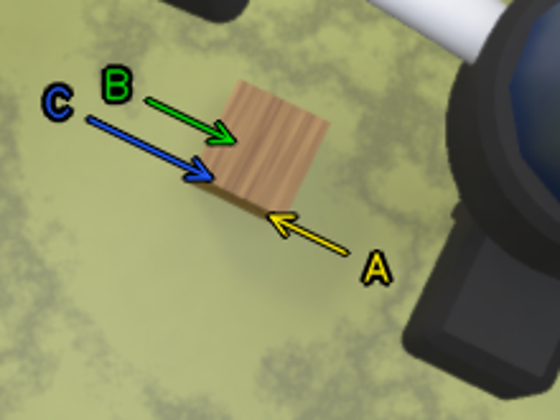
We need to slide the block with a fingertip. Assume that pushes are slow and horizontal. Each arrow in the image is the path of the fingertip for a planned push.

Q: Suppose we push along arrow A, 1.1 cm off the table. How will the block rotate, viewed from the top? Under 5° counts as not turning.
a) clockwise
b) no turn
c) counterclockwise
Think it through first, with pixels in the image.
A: The push goes from (345, 253) to (271, 216).
In the image, it goes mostly left.
The center of mass is at (258, 153).
The push's line passes below the center of mass.
Pushing left, below the center of mass, turns it clockwise.
Answer: a
